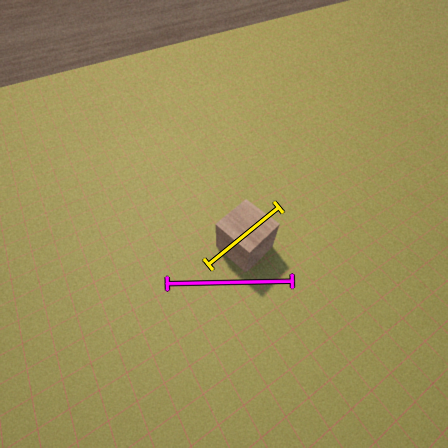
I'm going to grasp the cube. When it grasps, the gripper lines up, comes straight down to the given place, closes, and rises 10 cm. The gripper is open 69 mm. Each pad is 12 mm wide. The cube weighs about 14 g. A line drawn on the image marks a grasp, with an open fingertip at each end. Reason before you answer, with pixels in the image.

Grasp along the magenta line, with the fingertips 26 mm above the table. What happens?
Open fingertips: [167, 283] and [292, 281]
Way in: clear.
Between the pads: nothing. They close 11 mm to the side of it.
Answer: The fingers miss it, and close on air.
